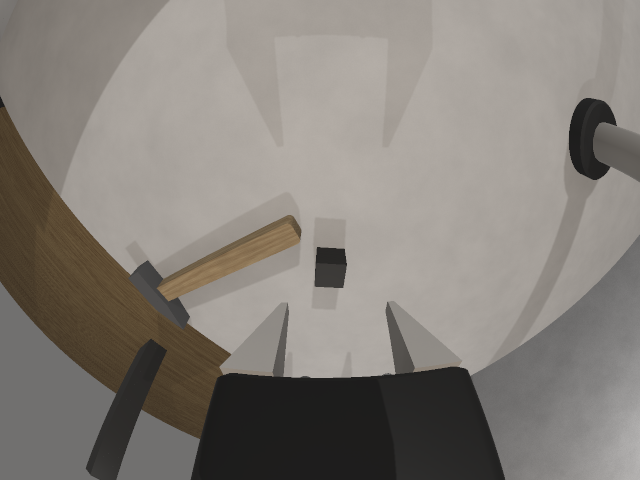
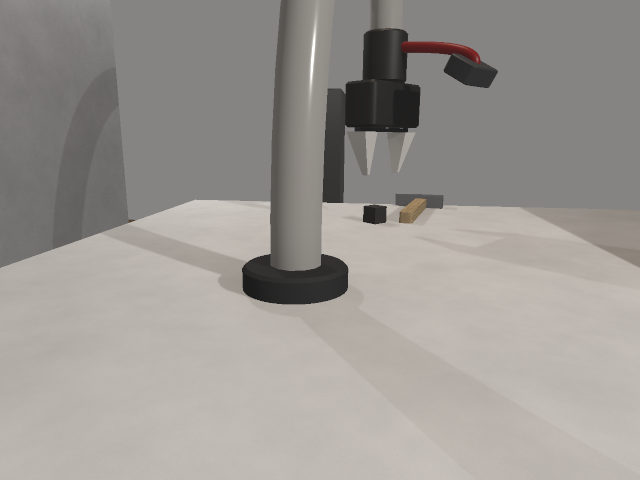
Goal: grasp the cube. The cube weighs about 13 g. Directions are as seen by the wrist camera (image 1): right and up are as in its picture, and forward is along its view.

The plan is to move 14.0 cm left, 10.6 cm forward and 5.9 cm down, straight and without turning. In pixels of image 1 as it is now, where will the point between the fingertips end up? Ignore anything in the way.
(208, 328)

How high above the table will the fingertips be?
1.2 cm

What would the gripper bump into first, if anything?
The hammer
